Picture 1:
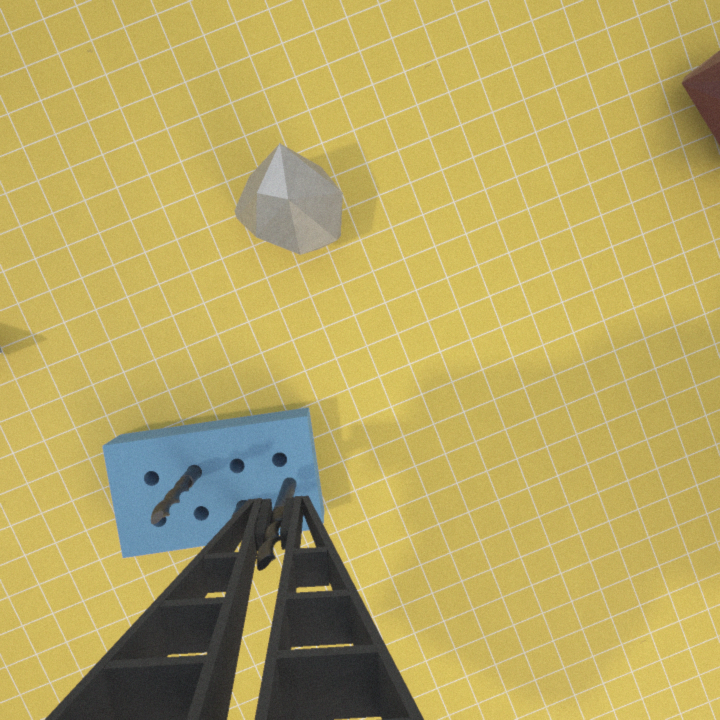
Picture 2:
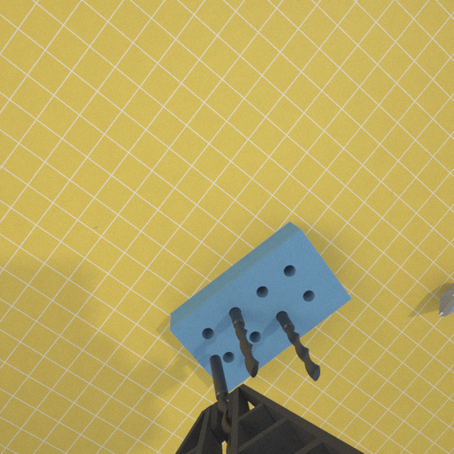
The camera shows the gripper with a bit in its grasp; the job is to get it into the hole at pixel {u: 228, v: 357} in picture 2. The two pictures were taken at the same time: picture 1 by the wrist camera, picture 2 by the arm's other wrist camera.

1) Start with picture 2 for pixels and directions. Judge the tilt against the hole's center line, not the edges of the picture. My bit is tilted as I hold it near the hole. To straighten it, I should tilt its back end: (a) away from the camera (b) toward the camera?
a
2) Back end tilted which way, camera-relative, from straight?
Toward the camera.
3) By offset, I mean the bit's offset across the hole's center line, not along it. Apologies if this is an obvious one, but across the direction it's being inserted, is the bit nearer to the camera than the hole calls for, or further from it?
nearer
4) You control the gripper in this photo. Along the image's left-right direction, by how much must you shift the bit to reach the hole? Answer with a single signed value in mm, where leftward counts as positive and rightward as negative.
-4.8 mm
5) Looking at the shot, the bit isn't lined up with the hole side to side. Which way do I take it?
Right
